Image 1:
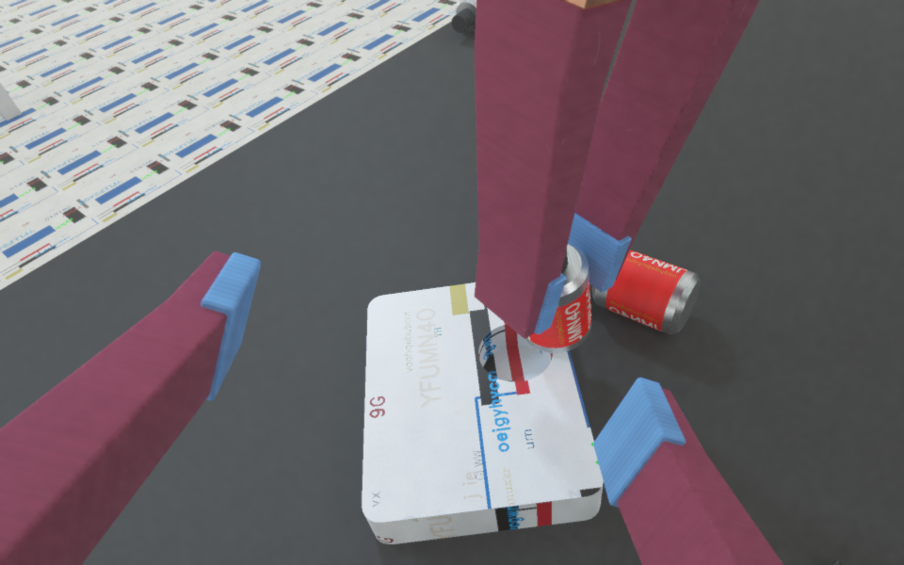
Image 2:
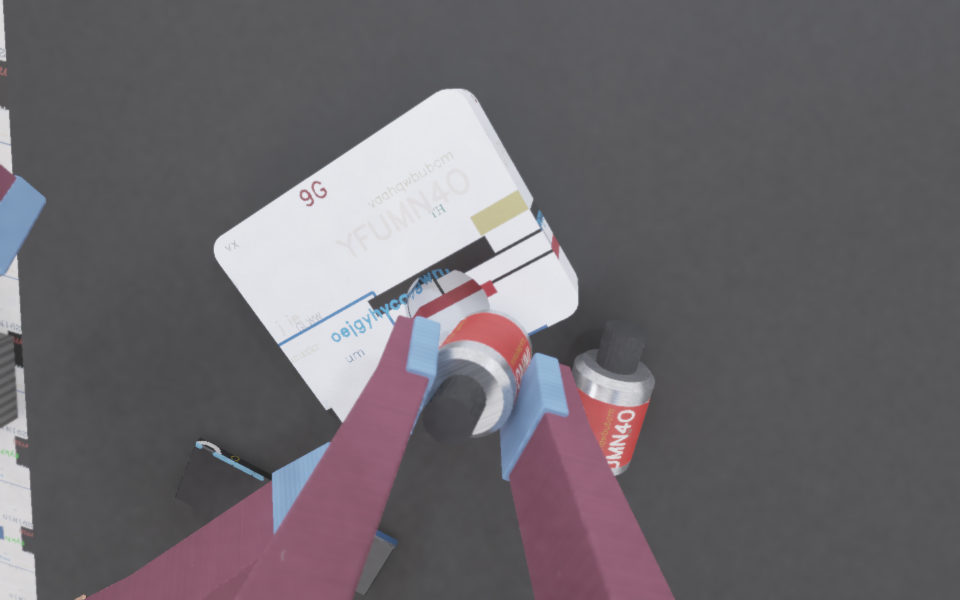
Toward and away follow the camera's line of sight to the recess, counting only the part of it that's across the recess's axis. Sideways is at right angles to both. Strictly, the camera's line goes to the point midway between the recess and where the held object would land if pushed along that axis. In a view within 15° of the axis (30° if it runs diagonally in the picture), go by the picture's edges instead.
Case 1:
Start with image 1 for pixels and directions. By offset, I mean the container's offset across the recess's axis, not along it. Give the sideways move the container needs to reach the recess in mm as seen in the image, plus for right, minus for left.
-14 mm
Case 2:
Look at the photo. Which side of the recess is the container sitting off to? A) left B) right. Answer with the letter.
B
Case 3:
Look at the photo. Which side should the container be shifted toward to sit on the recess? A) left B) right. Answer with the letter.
A
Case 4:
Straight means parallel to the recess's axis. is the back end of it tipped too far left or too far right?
left
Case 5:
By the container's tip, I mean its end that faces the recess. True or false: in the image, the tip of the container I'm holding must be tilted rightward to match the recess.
False
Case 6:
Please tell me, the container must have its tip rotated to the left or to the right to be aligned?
To the left.
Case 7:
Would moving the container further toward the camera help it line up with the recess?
Yes
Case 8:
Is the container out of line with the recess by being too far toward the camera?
No
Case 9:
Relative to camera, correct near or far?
Near
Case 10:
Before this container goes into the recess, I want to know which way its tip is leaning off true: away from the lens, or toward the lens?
Away from the lens
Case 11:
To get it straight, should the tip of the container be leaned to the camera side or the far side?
Lean it 4° to the camera side.
